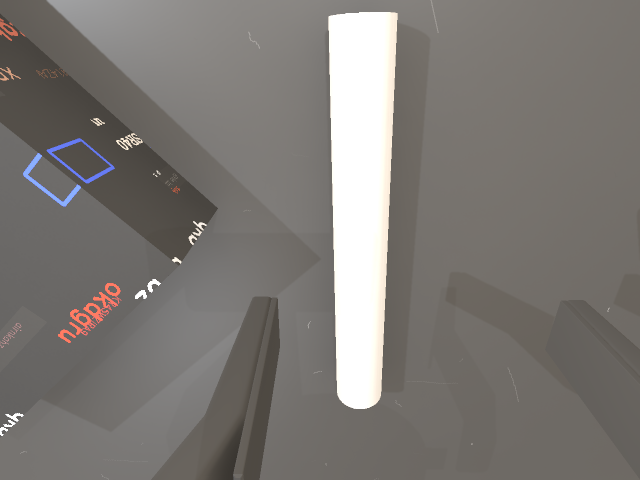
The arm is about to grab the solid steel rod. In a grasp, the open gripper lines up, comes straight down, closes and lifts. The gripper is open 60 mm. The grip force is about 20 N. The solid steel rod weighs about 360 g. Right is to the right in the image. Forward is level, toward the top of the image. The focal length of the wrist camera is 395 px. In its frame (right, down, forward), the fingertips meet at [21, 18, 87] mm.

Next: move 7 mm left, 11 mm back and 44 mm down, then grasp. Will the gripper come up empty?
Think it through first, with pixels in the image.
Open fingertips: [272, 267] and [452, 269]
Their height above the table: 27 mm
Way in: clear.
Between the pads: nothing. They close 7 mm short of it.
Answer: Yes.

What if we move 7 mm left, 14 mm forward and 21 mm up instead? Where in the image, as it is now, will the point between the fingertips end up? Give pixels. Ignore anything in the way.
[405, 337]

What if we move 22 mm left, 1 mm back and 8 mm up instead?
[314, 349]

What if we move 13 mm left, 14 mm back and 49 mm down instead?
[345, 269]

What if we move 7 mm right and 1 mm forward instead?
[448, 321]
